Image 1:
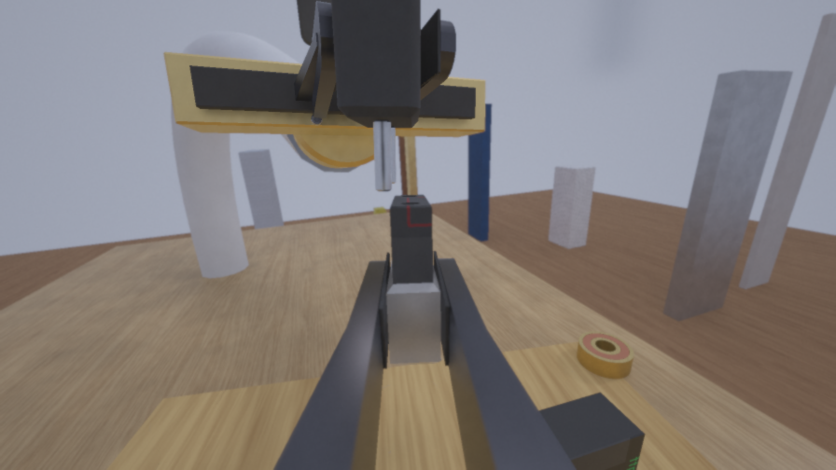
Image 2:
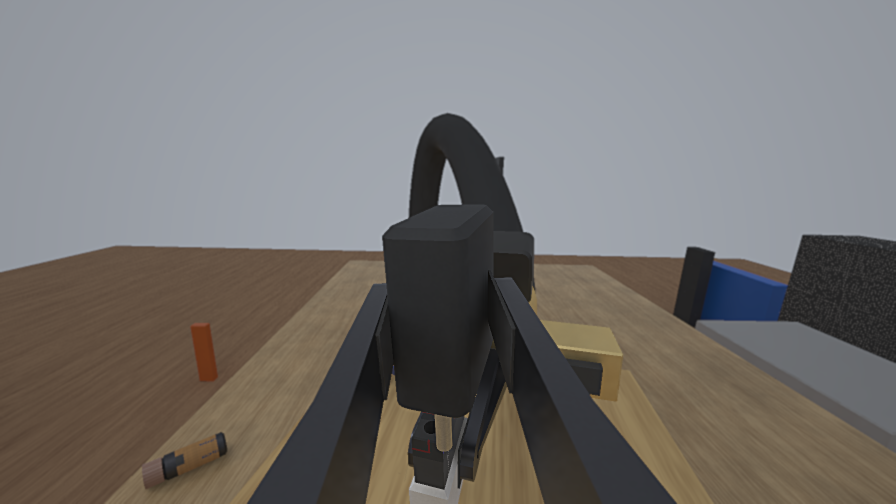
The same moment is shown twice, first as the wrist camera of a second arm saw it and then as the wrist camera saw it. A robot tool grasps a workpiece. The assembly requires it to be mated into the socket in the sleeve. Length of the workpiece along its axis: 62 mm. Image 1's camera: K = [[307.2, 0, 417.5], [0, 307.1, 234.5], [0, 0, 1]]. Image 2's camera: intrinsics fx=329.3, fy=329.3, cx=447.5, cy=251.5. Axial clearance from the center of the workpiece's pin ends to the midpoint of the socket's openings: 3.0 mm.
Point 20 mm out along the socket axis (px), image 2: (438, 352)
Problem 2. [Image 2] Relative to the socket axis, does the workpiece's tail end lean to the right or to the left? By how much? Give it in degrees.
Left, 1°
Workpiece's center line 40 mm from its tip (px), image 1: (383, 30)
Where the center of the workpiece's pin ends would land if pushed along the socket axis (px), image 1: (387, 197)
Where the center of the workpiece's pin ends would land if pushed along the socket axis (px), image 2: (454, 428)
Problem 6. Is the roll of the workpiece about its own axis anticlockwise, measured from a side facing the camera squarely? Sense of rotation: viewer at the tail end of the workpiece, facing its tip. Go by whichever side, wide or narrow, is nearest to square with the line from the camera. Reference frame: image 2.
No
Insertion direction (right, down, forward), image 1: [0.03, 0.98, 0.22]
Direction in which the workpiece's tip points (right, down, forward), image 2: [0.04, 0.96, 0.27]
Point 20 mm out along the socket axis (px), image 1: (407, 120)
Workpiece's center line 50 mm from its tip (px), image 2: (447, 259)
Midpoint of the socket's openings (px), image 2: (440, 403)
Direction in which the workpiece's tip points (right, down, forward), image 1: [0.00, 0.96, 0.26]
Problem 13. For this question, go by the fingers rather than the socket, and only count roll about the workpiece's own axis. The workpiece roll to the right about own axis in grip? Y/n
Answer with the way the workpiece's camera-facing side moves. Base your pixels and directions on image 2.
No
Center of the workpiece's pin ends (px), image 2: (453, 420)
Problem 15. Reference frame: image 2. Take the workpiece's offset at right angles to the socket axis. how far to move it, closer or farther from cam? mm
farther, 9.8 mm
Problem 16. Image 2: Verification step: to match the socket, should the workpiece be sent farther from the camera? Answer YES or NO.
YES
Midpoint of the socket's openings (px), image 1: (410, 199)
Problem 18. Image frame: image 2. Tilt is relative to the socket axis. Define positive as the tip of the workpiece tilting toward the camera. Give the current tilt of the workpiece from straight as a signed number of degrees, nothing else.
3
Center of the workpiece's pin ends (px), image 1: (386, 186)
